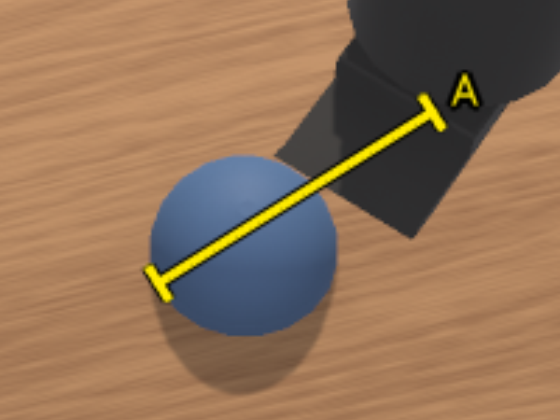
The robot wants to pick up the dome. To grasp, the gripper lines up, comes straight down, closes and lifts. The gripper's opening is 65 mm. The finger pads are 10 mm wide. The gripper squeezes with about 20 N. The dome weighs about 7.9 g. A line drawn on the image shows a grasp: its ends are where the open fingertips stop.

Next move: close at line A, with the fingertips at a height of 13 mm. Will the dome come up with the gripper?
No
